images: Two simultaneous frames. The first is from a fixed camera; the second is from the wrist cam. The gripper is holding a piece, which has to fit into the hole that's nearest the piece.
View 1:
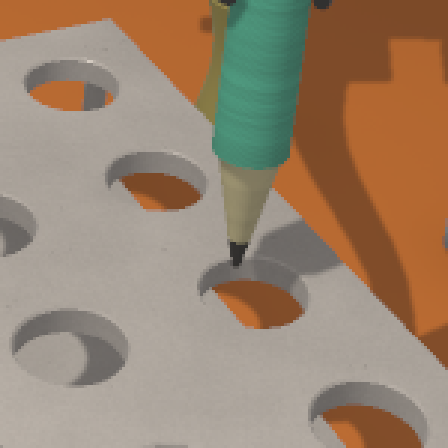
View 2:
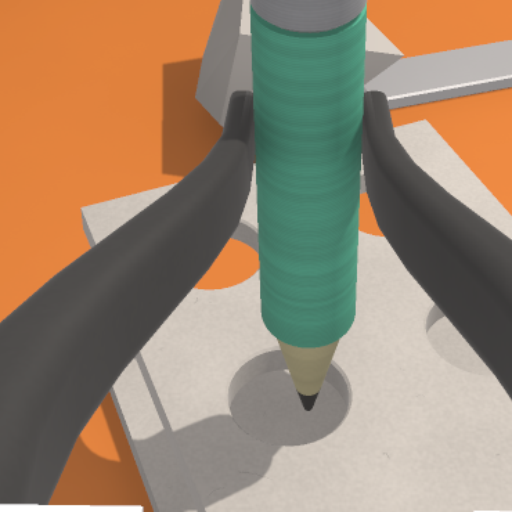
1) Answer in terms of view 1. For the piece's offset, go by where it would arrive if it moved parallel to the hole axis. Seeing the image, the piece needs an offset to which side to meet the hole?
The right
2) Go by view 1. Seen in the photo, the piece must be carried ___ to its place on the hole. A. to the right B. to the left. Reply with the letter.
A
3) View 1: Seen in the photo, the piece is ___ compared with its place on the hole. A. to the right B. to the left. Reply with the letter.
B
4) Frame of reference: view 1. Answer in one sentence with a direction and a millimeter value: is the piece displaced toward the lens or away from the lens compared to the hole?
It is displaced 3.7 mm away from the lens.
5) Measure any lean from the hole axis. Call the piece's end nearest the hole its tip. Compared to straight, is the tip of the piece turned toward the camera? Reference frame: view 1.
Yes
